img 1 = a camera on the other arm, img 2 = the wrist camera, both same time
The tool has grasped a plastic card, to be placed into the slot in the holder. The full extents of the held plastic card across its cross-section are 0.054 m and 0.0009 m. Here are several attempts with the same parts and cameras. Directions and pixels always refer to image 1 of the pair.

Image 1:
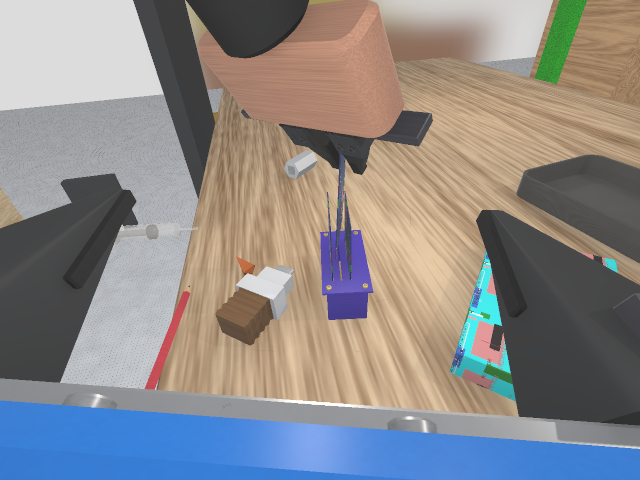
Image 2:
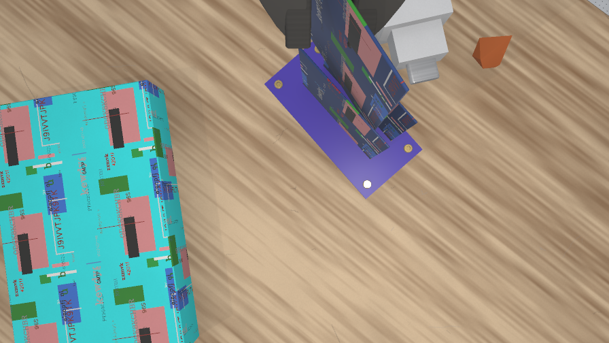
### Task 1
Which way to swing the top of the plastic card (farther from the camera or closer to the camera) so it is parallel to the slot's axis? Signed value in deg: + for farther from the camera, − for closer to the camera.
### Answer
0
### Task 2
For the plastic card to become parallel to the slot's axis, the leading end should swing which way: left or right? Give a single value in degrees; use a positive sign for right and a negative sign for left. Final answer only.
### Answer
4
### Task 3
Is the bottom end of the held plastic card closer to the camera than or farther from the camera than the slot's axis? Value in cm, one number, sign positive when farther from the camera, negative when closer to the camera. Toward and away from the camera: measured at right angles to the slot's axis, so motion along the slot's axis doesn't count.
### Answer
-0.87
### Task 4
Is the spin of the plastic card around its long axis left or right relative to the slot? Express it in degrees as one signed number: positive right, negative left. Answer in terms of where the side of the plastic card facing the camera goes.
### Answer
-9
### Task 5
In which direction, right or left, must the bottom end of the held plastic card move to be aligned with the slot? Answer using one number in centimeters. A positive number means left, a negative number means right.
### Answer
0.00
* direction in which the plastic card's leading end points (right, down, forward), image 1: [-0.01, 0.79, 0.61]

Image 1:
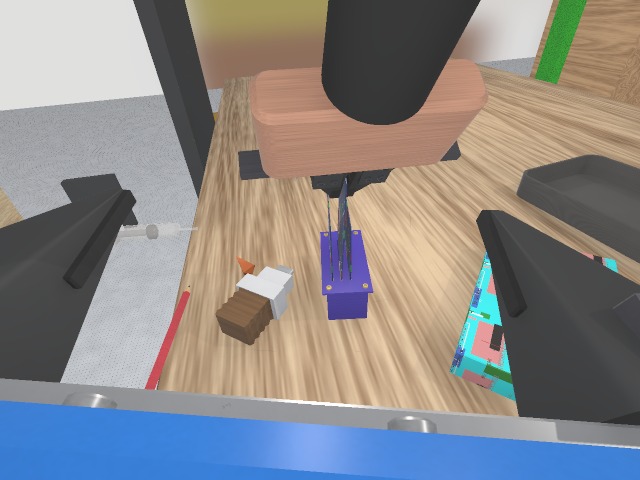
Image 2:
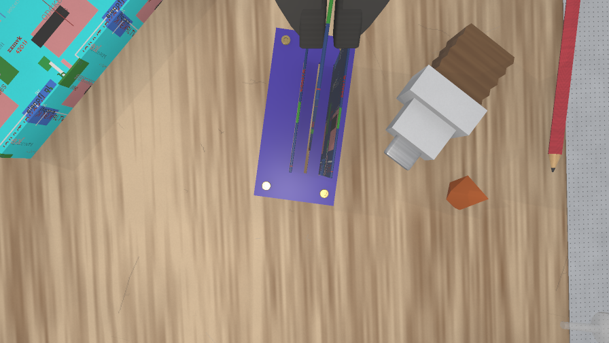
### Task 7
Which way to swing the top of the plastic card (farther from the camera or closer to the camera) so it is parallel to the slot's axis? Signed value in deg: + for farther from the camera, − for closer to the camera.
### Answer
5
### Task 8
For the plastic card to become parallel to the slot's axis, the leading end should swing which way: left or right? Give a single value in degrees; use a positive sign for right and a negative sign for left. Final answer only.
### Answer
3
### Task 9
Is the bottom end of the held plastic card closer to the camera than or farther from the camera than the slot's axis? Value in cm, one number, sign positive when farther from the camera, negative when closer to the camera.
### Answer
-1.01
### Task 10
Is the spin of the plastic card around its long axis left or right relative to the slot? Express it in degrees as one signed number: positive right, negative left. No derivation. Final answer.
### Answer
-1
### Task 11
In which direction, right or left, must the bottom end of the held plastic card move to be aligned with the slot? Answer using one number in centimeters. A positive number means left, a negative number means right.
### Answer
0.03
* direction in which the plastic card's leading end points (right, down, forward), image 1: [0.01, 0.74, 0.67]

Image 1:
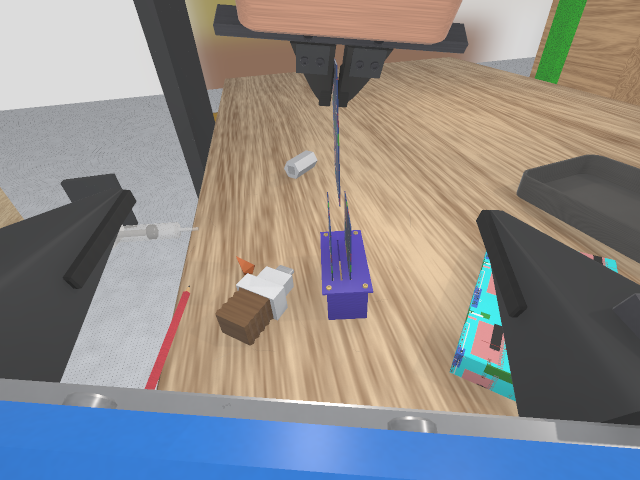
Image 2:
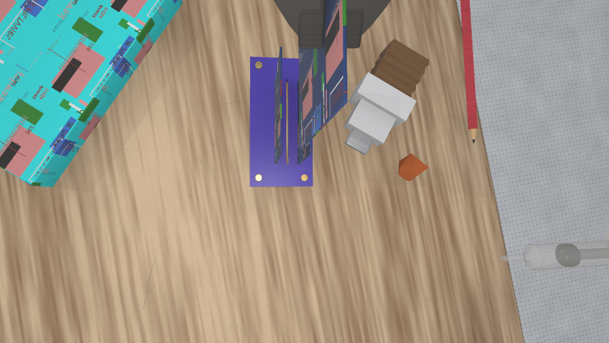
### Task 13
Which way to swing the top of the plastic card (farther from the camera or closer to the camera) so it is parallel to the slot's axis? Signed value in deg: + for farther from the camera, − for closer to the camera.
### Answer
0
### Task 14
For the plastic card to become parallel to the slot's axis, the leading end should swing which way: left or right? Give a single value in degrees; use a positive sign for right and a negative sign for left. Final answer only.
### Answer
0
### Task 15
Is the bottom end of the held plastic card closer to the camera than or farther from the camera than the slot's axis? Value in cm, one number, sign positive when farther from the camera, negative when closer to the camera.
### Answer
0.02
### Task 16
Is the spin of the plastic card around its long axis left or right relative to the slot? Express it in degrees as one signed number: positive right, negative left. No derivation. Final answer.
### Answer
0
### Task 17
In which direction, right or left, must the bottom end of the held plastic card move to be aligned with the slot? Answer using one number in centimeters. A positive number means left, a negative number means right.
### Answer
-0.01
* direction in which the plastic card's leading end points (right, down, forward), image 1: [0.06, 0.80, 0.60]

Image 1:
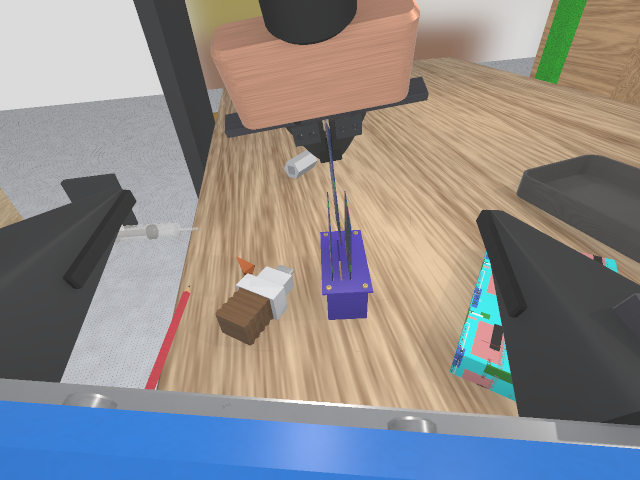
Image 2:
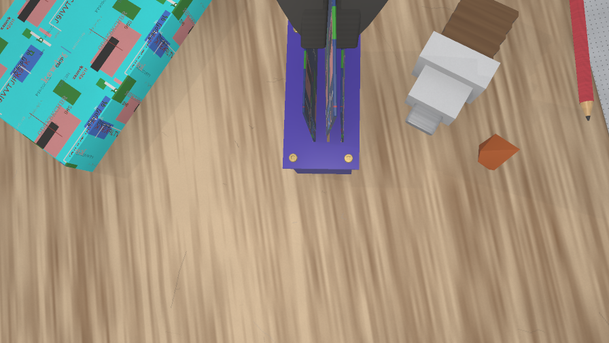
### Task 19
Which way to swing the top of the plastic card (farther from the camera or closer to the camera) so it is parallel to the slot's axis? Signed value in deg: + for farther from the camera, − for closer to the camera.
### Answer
-10
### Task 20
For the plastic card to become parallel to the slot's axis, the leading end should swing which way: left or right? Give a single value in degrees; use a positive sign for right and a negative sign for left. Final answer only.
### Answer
-5
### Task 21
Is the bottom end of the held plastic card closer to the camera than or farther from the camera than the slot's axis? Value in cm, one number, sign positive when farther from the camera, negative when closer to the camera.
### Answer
0.28
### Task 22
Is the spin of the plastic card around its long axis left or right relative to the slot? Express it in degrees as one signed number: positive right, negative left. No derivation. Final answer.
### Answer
2
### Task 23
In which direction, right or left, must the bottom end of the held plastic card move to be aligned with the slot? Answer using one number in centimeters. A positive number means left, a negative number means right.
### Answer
0.01
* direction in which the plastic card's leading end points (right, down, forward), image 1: [0.13, 0.88, 0.45]

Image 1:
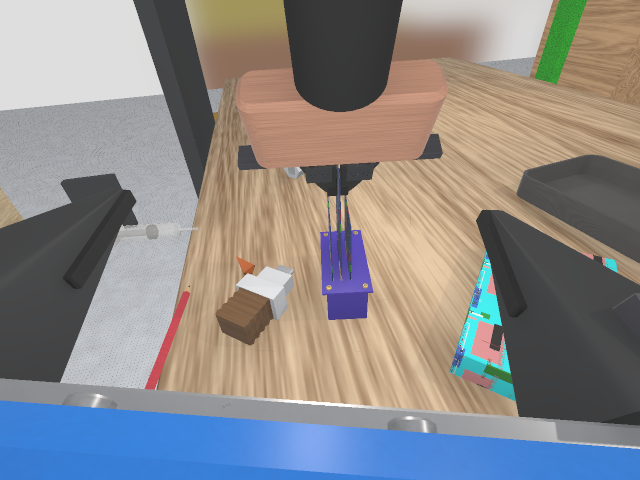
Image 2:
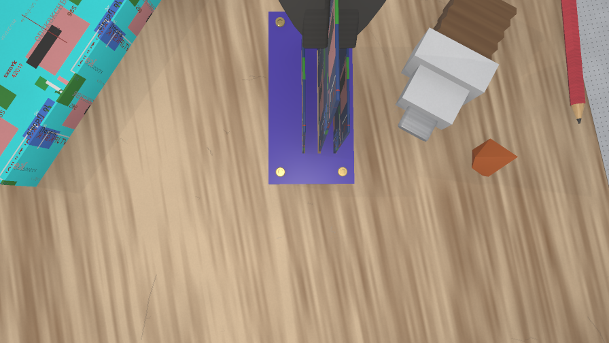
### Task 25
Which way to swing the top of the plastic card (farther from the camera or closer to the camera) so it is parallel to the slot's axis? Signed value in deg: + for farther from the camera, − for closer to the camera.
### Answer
0
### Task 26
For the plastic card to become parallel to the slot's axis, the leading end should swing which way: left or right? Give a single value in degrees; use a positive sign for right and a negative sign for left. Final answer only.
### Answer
0
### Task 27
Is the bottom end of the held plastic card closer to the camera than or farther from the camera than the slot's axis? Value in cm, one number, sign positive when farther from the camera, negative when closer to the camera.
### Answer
0.00
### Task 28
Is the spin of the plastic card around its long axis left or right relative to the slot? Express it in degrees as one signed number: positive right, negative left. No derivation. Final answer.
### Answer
0
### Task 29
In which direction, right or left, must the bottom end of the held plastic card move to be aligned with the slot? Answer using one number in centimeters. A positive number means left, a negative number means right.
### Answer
0.00
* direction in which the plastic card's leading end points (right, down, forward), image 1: [0.05, 0.80, 0.60]
